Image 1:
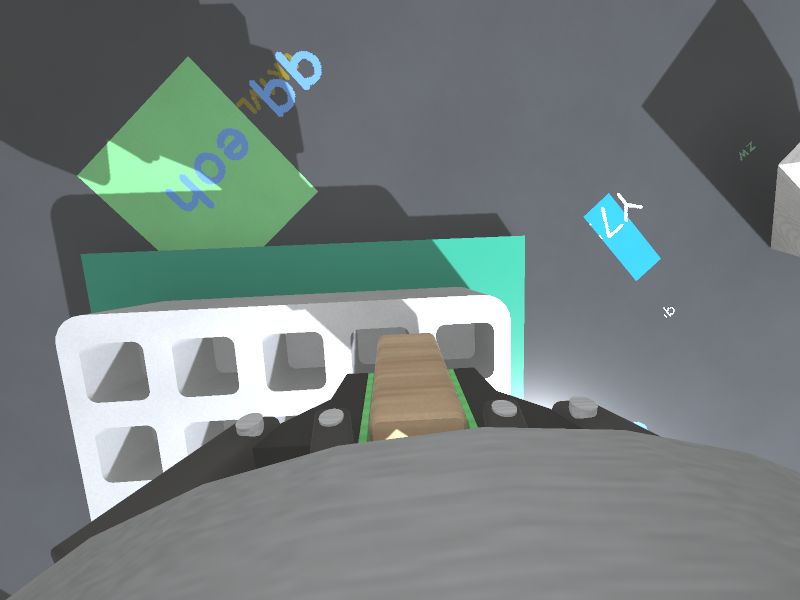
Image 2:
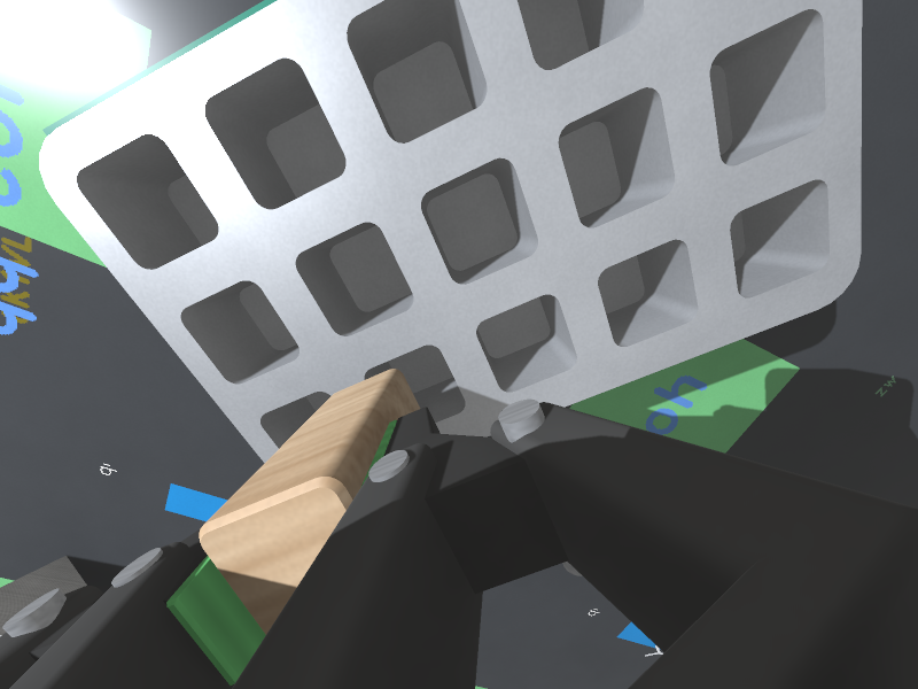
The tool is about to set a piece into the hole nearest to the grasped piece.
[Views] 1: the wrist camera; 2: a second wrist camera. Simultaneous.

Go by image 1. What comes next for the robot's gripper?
Tilt the piece's rear end 7° towards the camera, pivoting on its tip. Shift the piece 9 mm left. Then guide it straight in.
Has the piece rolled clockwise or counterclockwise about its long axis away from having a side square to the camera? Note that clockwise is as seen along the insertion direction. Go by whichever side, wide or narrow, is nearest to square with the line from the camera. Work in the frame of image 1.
Clockwise
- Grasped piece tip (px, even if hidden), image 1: (407, 359)
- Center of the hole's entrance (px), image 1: (381, 356)
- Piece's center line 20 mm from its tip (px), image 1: (411, 392)
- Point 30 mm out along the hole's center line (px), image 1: (379, 395)
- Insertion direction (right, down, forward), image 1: [-0.05, -0.13, 0.99]
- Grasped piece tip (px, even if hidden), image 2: (381, 414)
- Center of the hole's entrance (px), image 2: (415, 391)
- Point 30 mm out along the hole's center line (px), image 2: (400, 476)
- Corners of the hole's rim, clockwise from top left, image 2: (359, 373), (435, 340), (469, 409), (397, 437)
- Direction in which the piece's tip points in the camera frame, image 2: [-0.01, -0.22, 0.98]
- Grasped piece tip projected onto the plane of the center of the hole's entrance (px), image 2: (384, 405)
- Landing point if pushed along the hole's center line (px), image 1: (406, 355)
